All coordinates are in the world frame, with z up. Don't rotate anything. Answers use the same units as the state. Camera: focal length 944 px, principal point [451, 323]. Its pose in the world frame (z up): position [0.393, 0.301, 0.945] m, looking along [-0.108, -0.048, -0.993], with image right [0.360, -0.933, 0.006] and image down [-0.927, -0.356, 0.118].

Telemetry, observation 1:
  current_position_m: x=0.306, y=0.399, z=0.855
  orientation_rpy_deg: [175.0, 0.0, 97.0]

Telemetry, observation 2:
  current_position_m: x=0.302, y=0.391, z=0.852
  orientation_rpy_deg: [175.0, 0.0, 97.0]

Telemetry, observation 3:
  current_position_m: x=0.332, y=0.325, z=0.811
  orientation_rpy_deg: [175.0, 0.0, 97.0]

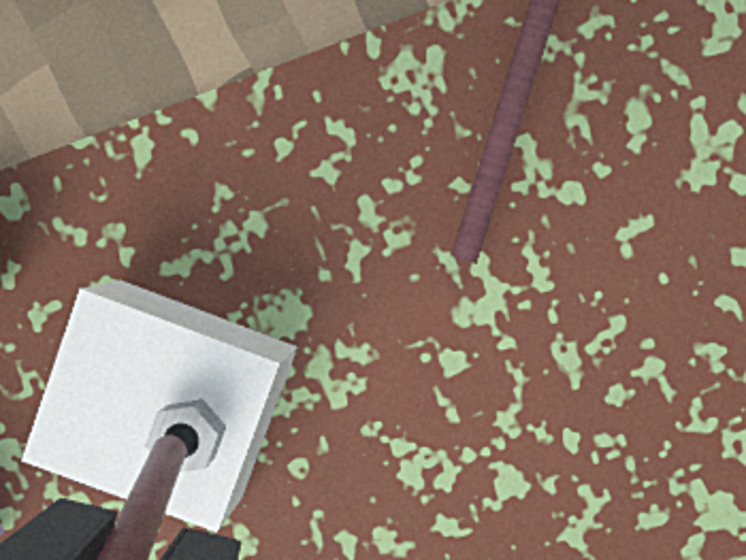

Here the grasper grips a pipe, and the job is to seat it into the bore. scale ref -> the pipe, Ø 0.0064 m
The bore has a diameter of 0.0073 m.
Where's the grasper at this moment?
x=0.332, y=0.325, z=0.811
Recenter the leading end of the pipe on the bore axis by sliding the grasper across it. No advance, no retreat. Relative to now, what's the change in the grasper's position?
x=0.000, y=0.000, z=0.000
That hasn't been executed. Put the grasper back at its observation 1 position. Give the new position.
x=0.306, y=0.399, z=0.855
